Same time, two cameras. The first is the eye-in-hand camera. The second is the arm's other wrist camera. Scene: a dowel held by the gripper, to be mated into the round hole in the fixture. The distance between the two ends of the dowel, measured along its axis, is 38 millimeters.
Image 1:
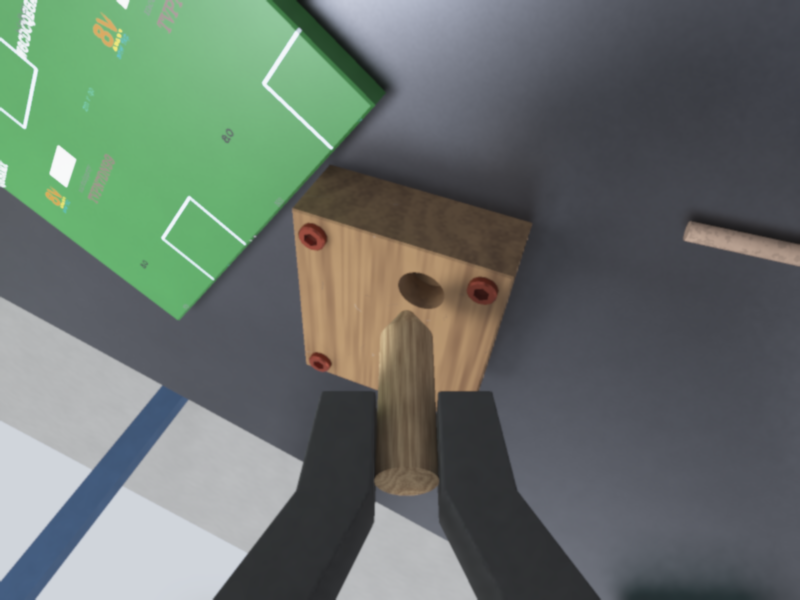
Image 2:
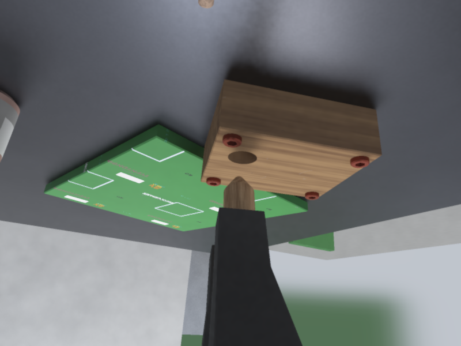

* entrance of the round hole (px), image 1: x=421, y=291
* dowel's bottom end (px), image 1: x=406, y=314
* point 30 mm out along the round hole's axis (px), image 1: x=370, y=392
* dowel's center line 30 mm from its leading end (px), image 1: x=406, y=437
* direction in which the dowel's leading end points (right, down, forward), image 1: [0.00, -0.73, 0.69]
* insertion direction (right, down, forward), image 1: [0.35, -0.67, 0.65]
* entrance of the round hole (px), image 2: x=242, y=157
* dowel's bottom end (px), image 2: x=238, y=179
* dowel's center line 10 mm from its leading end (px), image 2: x=239, y=199
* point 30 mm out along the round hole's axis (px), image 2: x=237, y=234
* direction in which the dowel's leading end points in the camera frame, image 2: [0.00, -0.73, 0.69]
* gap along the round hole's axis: 0.89 cm
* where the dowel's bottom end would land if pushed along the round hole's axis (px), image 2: x=240, y=157
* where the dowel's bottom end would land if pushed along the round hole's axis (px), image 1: x=420, y=288
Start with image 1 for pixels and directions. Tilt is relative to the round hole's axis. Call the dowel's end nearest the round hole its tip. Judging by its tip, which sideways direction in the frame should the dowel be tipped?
Right
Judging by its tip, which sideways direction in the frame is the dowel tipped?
Left
